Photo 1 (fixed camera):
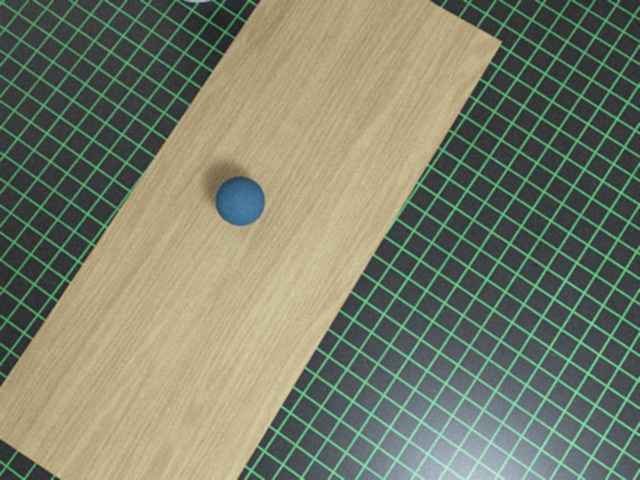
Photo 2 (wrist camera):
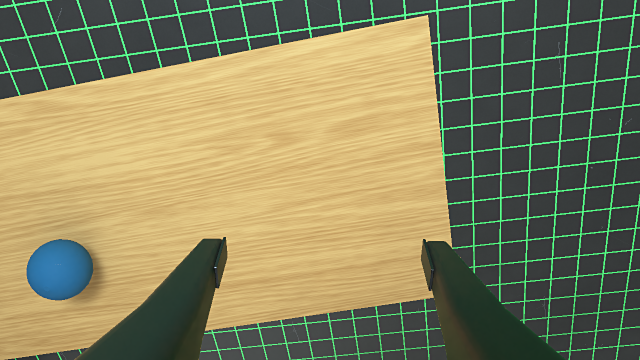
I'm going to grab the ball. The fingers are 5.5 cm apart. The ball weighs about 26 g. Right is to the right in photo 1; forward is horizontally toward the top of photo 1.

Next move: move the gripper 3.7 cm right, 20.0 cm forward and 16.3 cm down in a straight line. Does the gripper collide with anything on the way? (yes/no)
no
